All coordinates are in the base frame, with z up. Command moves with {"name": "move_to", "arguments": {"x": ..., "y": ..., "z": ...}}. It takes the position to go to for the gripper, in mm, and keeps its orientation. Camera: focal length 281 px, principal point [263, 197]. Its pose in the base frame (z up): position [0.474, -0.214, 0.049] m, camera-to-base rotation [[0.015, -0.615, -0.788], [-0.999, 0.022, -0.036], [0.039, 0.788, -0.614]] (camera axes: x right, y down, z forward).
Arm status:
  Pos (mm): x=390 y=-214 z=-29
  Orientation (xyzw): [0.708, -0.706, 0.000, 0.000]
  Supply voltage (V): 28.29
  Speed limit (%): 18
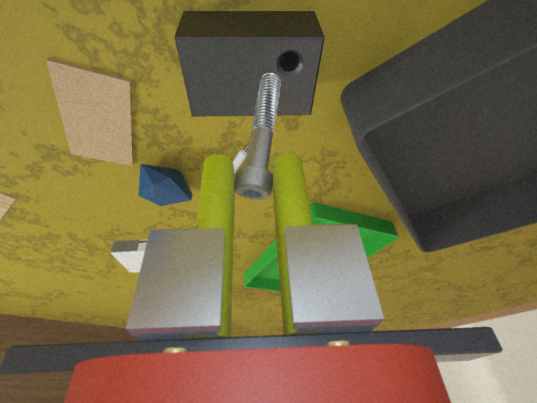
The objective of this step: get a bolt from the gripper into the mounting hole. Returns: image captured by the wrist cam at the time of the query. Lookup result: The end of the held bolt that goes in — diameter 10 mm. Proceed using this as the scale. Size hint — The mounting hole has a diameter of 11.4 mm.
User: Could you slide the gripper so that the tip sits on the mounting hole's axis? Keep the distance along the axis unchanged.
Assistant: {"name": "move_to", "arguments": {"x": 381, "y": -227, "z": -29}}

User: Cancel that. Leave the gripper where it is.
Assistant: {"name": "move_to", "arguments": {"x": 390, "y": -214, "z": -29}}
